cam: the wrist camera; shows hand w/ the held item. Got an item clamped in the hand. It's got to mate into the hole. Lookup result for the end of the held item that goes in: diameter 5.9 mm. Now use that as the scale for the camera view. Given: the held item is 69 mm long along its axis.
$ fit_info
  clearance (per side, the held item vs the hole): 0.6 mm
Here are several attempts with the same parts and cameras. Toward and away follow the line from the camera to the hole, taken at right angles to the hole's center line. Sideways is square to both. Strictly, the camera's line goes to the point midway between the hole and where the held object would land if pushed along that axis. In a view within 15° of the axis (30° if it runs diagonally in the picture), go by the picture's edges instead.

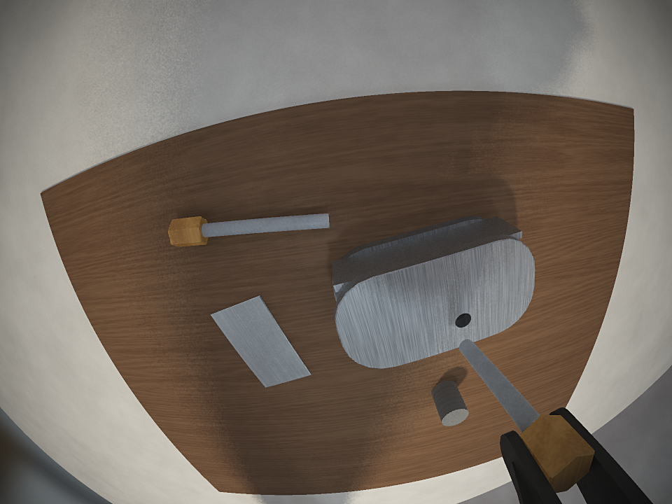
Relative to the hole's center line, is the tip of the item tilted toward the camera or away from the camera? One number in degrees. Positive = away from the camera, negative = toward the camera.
16
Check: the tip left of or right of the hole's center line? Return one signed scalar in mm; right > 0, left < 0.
-4.4
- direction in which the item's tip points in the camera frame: [0.05, -0.11, 0.99]

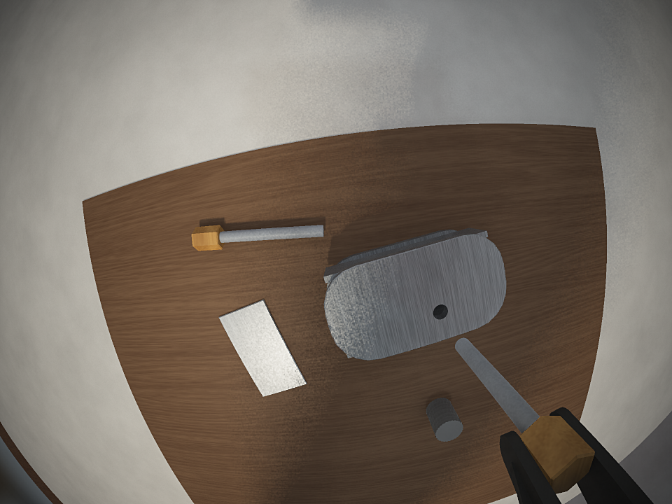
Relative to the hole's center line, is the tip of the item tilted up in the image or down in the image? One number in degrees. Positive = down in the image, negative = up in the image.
1
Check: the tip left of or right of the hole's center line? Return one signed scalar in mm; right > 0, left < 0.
0.8
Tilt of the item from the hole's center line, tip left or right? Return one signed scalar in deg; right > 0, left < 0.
0
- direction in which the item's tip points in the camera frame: [0.02, -0.13, 0.99]

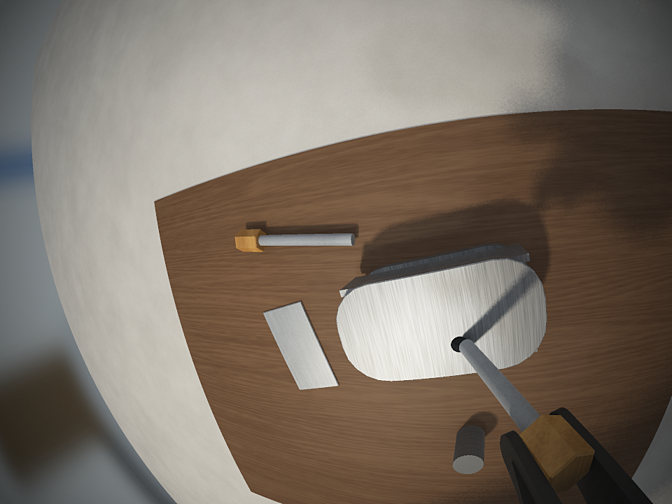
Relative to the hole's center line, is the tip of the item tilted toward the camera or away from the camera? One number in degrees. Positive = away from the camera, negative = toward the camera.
4
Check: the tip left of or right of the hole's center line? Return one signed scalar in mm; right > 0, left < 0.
2.5
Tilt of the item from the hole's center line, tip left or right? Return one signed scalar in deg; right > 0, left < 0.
-21
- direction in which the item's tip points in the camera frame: [0.05, -0.11, 0.99]

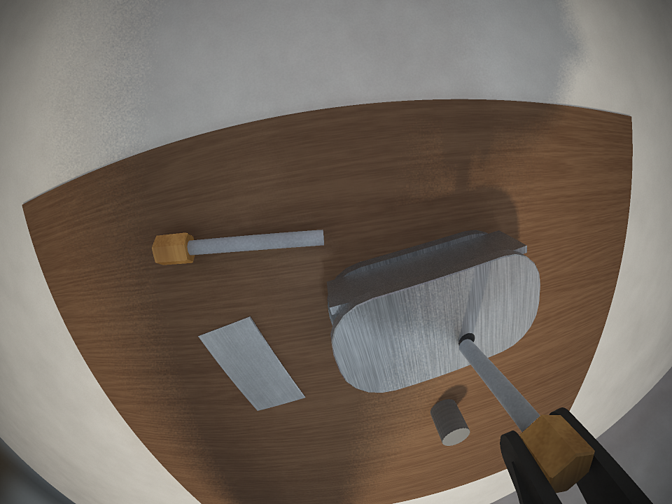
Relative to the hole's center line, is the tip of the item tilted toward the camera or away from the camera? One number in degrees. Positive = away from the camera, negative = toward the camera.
15
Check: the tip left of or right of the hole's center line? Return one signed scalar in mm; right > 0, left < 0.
-1.5
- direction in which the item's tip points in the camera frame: [0.05, -0.11, 0.99]

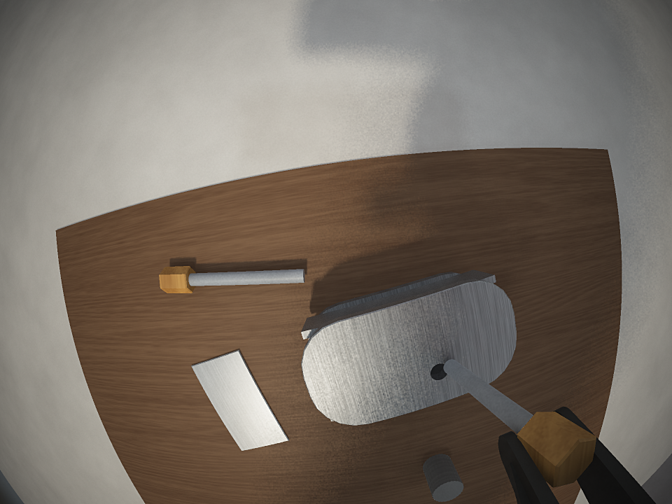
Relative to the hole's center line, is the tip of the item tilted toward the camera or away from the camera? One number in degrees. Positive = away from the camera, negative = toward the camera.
2
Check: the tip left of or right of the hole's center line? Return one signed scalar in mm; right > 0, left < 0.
4.6
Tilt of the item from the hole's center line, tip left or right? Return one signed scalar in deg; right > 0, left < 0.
-5
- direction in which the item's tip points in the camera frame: [-0.04, 0.04, 1.00]

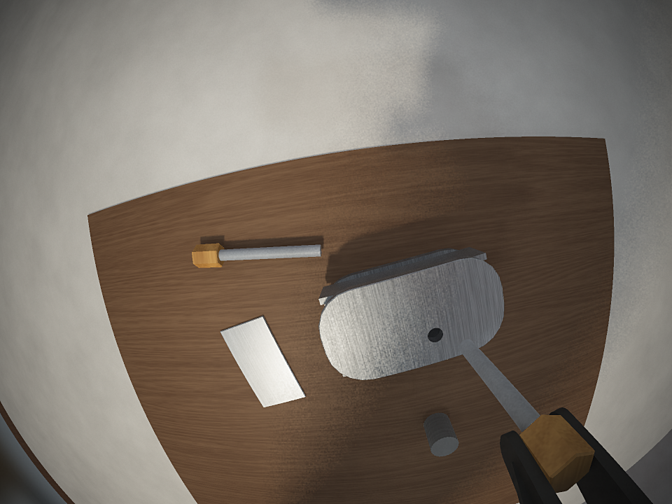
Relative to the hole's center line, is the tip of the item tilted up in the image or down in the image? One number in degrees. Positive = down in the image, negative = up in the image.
2
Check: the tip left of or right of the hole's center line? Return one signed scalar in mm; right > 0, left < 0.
6.0
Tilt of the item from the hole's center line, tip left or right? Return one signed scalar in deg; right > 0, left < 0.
0
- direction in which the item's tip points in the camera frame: [0.05, -0.11, 0.99]
